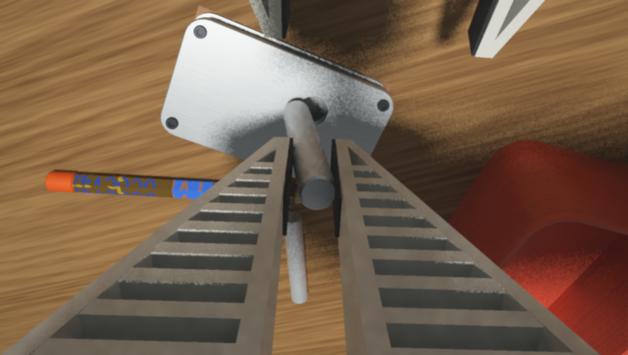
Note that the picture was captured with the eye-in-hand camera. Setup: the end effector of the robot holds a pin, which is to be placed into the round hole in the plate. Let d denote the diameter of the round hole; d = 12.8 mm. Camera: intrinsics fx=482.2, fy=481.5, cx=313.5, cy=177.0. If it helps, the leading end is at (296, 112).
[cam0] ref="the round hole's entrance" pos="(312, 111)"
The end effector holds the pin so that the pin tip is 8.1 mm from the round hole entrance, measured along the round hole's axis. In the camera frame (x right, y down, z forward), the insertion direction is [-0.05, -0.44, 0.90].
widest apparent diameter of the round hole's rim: 31 px
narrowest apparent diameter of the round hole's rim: 29 px
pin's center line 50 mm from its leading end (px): (310, 164)
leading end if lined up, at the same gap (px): (313, 117)
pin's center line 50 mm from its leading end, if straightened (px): (299, 164)
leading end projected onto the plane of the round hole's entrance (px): (295, 106)

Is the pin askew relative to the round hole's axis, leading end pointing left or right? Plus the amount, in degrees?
left, 4°

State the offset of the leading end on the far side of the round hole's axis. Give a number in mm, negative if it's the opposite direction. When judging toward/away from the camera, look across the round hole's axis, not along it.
-3
